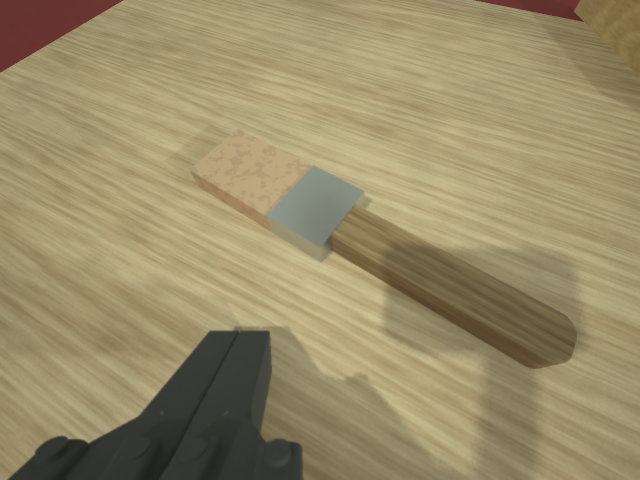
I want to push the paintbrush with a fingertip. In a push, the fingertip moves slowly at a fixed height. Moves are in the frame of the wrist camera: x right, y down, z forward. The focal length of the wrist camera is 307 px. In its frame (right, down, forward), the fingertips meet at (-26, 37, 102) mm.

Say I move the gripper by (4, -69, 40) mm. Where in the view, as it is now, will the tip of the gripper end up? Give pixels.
(272, 170)

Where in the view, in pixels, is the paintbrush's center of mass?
(339, 225)

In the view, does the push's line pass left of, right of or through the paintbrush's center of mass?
Left of it

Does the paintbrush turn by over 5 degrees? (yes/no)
yes

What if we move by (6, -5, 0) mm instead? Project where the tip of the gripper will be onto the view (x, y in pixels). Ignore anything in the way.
(260, 338)

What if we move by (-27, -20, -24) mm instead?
(111, 306)

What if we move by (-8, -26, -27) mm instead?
(182, 287)

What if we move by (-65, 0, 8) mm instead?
(65, 343)

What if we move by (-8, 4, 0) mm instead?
(217, 363)
